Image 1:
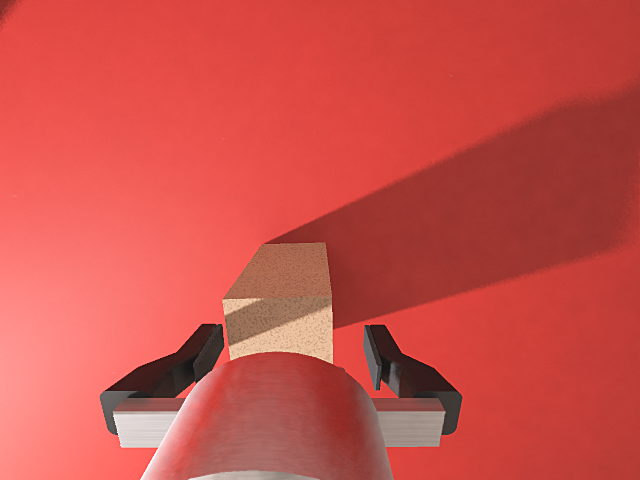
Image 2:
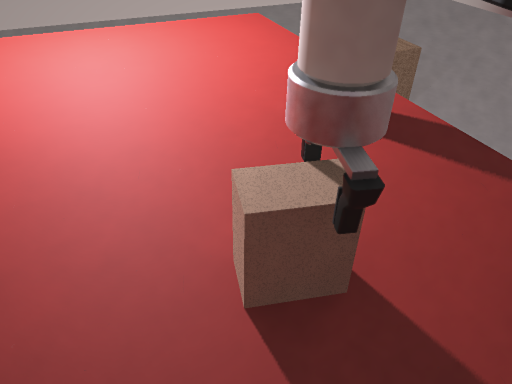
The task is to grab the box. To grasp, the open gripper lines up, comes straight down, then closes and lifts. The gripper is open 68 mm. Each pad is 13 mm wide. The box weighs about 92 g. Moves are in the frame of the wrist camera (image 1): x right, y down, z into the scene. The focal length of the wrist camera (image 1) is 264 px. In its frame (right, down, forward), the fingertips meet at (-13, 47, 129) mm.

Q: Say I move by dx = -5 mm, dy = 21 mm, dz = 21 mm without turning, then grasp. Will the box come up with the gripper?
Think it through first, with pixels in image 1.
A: Open fingertips: (228, 359) and (348, 359)
Their height above the table: 74 mm
Way in: clear.
The fingers overlap it by 17 mm from their tips.
Width at the pads: 50 mm
Once gripped, the pads press on it head-on.
Weight: about 92 g
Center of mass: (291, 320), 7 mm horizontally from the middle of where it's gripped
The pads can hold that.
Answer: Yes.
